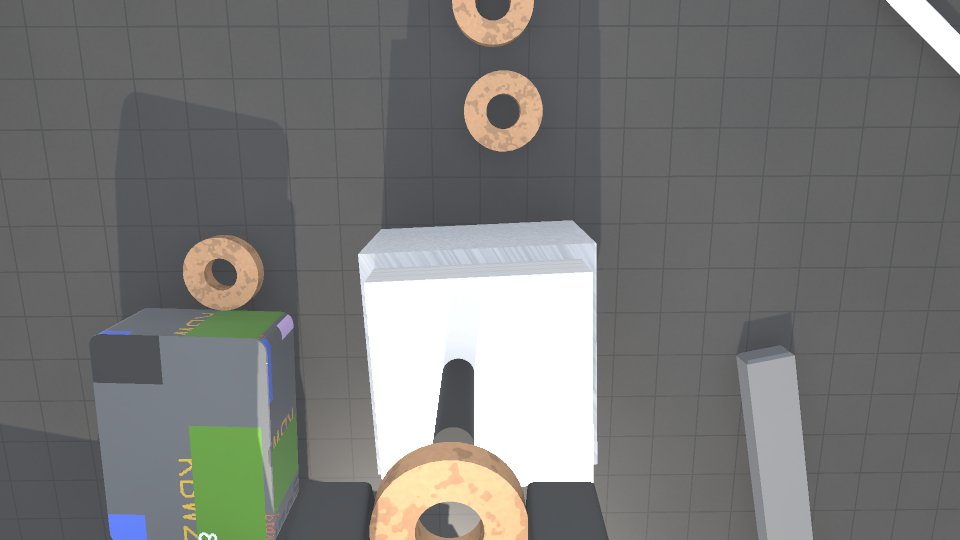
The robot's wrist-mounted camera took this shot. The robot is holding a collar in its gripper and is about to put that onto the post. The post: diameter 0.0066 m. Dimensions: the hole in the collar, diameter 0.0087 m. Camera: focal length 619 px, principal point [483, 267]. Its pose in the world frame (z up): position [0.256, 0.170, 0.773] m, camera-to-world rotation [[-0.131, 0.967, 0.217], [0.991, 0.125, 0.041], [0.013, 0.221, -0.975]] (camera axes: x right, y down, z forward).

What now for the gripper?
It's lined up and straight, so push it straight on.
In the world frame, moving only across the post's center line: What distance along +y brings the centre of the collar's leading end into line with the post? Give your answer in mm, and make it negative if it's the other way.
-0.2
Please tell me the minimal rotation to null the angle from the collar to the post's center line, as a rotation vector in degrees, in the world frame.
[1, 0, 0]
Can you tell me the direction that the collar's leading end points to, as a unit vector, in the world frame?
[0.00, -0.03, -1.00]
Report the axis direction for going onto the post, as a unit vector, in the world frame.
[0.00, 0.00, -1.00]
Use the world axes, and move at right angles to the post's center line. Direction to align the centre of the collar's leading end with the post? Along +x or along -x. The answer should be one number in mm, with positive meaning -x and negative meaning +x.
0.1
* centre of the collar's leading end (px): [450, 509]
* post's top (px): [453, 446]
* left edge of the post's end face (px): [432, 445]
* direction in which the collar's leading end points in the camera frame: [-0.04, -0.22, 0.97]
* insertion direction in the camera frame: [-0.01, -0.22, 0.98]
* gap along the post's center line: 16.3 mm
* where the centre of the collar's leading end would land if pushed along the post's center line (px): [454, 447]
